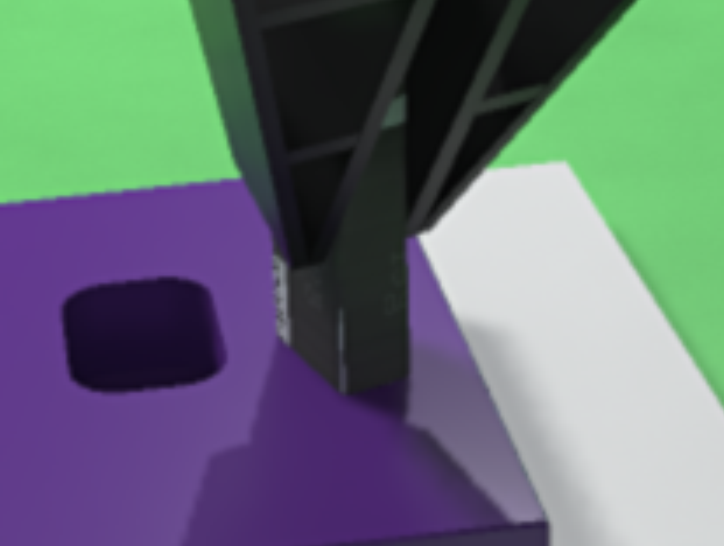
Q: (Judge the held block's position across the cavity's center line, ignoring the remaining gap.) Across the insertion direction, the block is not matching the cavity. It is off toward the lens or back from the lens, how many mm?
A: Toward the lens, 7 mm.
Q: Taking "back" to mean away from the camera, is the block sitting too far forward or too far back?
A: too far forward
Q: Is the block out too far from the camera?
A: No
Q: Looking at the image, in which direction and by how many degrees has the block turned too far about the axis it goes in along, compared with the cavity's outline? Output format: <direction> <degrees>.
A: counterclockwise 19
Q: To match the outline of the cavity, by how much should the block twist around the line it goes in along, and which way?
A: Clockwise, 19°.
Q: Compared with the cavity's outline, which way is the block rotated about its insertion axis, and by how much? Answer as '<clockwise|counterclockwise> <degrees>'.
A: counterclockwise 19
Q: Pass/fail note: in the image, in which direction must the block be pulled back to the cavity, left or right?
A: Left
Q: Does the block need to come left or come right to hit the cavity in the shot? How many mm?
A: Left, 20 mm
